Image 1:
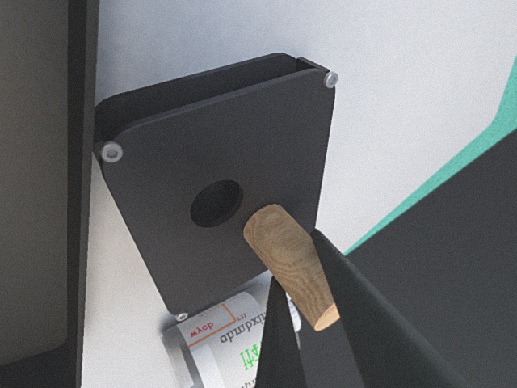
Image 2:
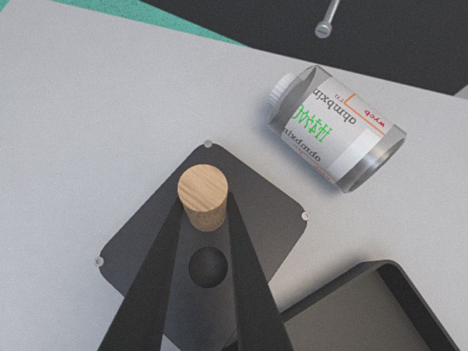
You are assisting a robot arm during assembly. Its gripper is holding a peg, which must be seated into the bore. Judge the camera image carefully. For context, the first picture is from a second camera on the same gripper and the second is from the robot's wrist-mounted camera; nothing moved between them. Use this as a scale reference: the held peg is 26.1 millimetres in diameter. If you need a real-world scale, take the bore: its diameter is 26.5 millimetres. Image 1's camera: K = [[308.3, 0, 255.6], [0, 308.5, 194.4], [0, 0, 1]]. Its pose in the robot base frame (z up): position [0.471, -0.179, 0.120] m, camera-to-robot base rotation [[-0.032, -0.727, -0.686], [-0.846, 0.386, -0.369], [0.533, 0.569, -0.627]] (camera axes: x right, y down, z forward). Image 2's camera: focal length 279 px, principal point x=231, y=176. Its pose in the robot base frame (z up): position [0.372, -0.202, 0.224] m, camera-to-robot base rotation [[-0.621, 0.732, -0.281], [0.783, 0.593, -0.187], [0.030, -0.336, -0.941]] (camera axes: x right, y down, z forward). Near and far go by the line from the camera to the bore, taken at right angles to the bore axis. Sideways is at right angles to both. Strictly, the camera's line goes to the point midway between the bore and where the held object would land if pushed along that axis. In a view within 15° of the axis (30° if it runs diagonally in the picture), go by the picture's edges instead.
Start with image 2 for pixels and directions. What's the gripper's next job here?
Move the peg 2 mm right and 36 mm down in the image. Then guide it straight in.
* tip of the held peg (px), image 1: x=264, y=223
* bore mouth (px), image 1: x=217, y=204
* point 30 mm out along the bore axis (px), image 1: x=253, y=250
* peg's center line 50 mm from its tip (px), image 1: x=327, y=296
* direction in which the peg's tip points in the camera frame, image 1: [-0.54, -0.59, 0.60]
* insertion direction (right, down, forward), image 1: [-0.53, -0.57, 0.63]
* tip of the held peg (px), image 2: x=207, y=213
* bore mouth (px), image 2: x=208, y=266
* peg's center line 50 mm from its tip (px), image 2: x=203, y=191
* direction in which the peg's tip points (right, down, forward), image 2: [-0.04, 0.36, 0.93]
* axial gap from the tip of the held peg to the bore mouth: 1 mm
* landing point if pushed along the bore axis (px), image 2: x=207, y=213
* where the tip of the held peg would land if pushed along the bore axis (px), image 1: x=263, y=222

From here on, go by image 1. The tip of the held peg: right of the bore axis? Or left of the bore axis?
right

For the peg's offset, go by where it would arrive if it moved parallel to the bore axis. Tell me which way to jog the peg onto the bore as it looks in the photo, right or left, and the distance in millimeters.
Left, 11 millimeters
